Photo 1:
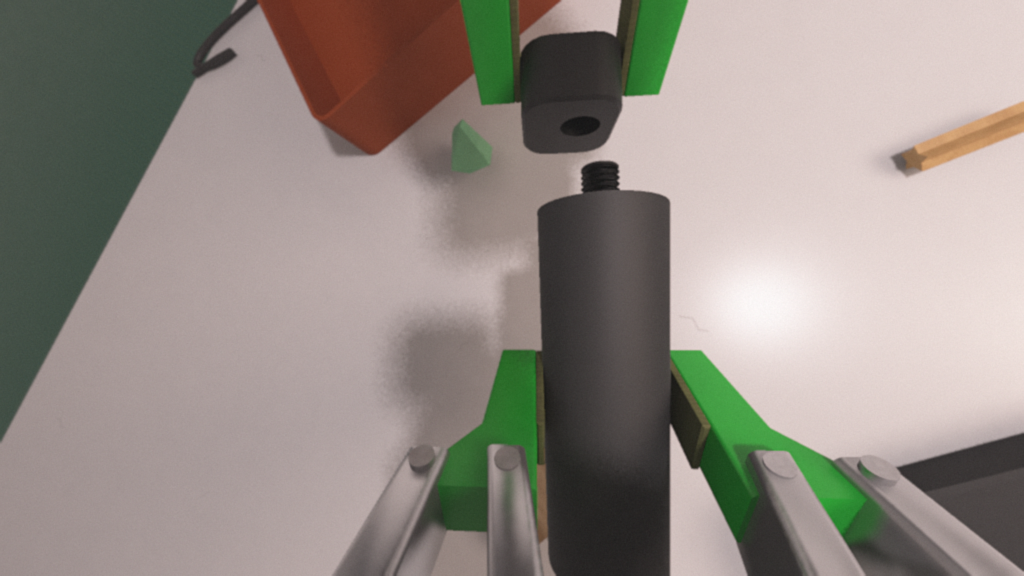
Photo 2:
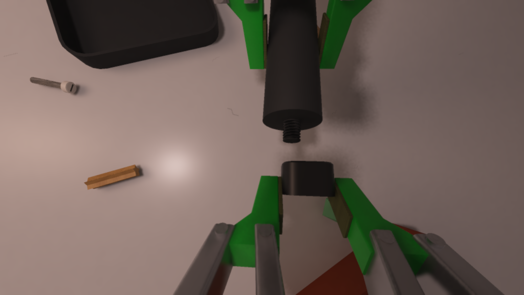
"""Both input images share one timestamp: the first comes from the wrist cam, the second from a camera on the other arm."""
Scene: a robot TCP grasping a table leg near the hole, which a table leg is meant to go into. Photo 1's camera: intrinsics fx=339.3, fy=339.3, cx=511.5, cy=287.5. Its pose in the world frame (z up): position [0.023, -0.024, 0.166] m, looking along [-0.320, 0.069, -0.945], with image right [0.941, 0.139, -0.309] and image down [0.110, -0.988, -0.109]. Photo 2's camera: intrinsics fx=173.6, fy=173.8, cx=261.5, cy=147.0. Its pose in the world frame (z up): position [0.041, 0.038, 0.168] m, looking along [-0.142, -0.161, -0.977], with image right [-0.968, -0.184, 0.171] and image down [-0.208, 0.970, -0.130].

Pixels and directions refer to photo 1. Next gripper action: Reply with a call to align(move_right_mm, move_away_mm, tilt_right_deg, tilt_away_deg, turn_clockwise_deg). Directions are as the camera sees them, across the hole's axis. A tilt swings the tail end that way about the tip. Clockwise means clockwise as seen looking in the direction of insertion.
align(-4.8, 1.3, 1, 0, 0)
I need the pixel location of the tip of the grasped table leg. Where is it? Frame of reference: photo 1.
(599, 167)
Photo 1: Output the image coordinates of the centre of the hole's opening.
(580, 126)
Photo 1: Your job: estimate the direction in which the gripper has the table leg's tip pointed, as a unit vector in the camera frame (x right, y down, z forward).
[-0.01, -1.00, 0.03]
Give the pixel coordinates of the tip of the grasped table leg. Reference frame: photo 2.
(291, 141)
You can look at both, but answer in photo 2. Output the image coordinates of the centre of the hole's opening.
(299, 164)
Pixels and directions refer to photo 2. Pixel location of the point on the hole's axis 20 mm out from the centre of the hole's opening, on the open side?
(299, 128)
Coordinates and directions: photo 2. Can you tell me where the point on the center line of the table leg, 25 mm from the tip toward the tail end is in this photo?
(291, 99)
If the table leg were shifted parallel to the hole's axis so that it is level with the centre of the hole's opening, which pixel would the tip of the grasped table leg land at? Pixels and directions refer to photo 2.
(291, 163)
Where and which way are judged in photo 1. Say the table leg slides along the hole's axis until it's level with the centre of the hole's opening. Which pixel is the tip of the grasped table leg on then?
(598, 121)
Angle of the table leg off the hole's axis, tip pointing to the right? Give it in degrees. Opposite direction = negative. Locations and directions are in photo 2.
-1
